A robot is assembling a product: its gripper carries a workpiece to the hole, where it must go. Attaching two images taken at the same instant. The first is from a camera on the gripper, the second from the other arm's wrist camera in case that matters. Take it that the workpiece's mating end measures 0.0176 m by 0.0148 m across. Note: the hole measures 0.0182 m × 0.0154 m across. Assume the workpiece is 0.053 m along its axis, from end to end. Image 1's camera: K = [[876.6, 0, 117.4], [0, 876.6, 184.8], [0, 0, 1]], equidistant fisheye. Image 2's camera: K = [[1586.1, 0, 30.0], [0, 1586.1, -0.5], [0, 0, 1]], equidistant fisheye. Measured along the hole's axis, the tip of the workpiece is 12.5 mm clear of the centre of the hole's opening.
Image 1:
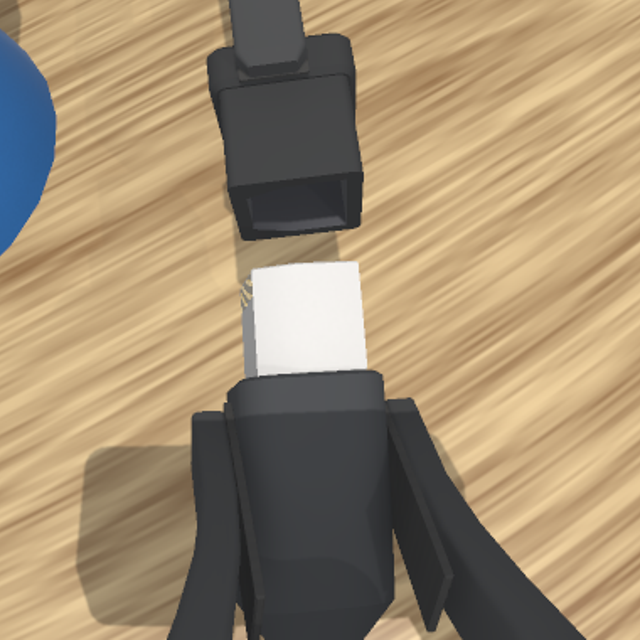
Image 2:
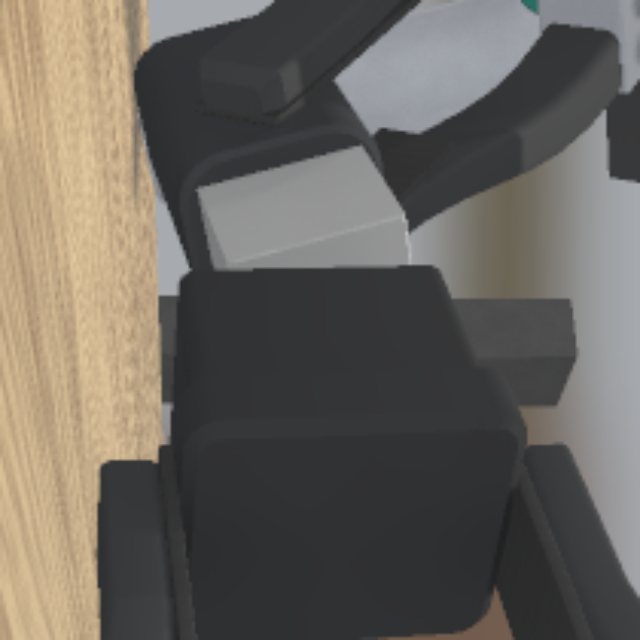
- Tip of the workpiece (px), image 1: (294, 276)
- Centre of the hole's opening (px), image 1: (298, 209)
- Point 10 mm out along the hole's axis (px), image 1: (305, 269)
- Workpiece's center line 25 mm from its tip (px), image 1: (305, 446)
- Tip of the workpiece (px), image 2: (327, 303)
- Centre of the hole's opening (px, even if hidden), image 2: (303, 364)
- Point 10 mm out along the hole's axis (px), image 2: (288, 303)
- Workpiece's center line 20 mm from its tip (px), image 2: (279, 206)
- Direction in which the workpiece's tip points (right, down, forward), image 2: [0.09, 0.35, -0.93]
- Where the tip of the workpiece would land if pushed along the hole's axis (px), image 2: (350, 378)
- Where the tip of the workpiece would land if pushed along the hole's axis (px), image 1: (286, 199)
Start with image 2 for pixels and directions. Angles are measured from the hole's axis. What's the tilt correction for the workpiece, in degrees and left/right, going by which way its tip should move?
6° left
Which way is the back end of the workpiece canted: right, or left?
It's canted left.
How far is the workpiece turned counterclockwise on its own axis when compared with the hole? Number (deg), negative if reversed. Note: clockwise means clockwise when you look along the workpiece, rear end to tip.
-13
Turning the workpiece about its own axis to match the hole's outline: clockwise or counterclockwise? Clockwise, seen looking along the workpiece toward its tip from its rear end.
Counterclockwise
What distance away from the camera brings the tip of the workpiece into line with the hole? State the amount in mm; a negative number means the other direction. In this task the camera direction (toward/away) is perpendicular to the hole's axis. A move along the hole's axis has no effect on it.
-3.0
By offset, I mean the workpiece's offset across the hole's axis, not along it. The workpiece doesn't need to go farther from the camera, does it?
No, it doesn't.
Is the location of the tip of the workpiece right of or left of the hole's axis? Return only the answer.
Right
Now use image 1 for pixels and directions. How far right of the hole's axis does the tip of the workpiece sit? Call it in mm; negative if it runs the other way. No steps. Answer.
-1.7
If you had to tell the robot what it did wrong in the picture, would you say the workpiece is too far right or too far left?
I'd say it's too far left.
